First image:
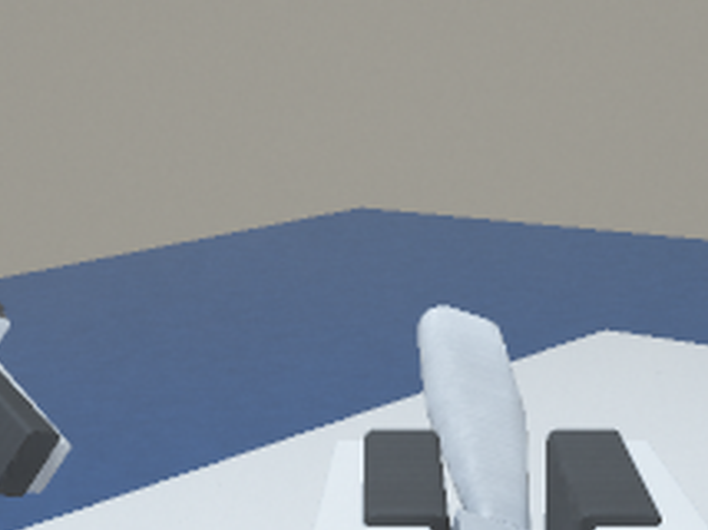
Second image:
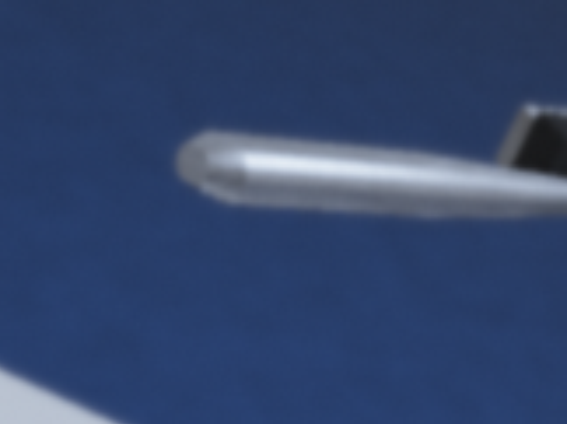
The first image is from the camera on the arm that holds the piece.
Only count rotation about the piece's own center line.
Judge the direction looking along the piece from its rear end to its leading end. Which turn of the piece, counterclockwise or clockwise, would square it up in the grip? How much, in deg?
19 degrees counterclockwise
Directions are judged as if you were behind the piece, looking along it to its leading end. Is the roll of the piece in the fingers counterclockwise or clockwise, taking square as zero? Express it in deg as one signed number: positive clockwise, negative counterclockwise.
19
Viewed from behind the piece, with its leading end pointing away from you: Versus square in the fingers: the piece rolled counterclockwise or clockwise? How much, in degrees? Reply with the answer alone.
19 degrees clockwise
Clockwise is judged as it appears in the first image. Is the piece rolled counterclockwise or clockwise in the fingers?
clockwise
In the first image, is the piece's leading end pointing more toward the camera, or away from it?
away
